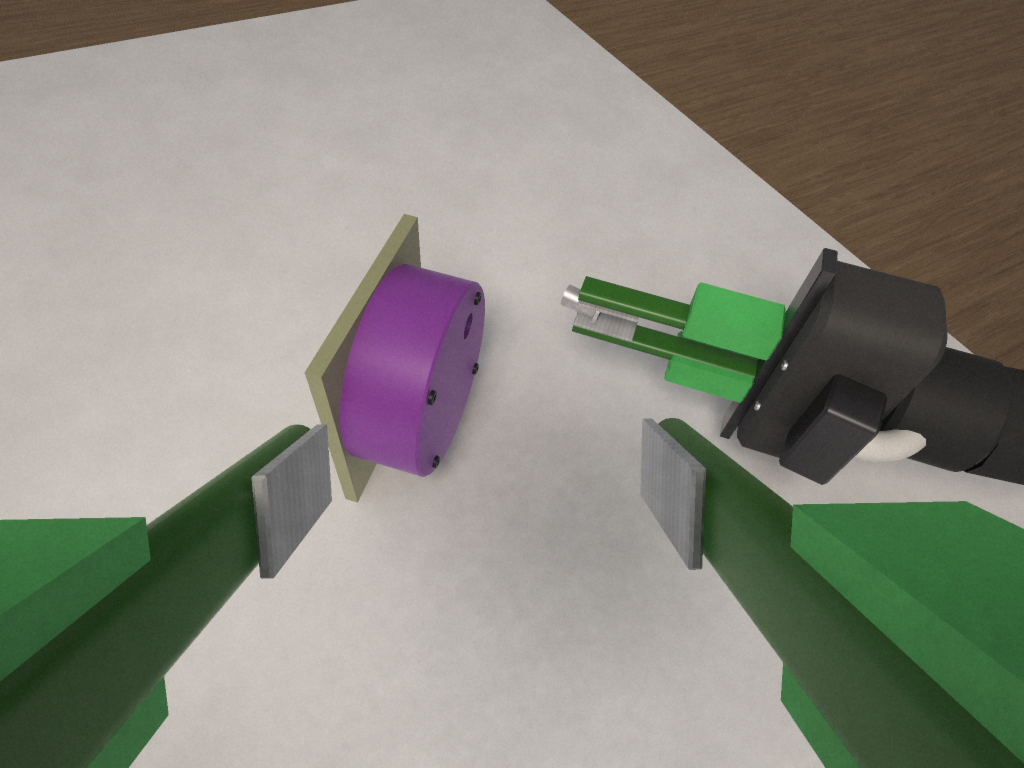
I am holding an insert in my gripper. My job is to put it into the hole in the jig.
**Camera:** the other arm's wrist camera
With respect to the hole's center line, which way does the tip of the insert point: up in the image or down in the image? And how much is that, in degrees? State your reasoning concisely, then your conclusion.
Tip at (565, 294)
10 mm back along its center line: (582, 302)
If it were straight, that would be at (583, 299)
The difference has a component of 3.5 px down in the image
At about 1.95 px/mm, that's 3.5 / 1.95 = 1.8 mm
Its rear end leans asin(1.8 / 10) = 10° that way, so its tip points up in the image
Answer: Up, 10 degrees
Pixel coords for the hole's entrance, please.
(468, 326)
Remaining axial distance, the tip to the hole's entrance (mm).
41.2 mm
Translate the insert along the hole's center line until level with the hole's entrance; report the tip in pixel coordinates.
(489, 275)
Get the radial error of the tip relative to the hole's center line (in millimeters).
35.8 mm
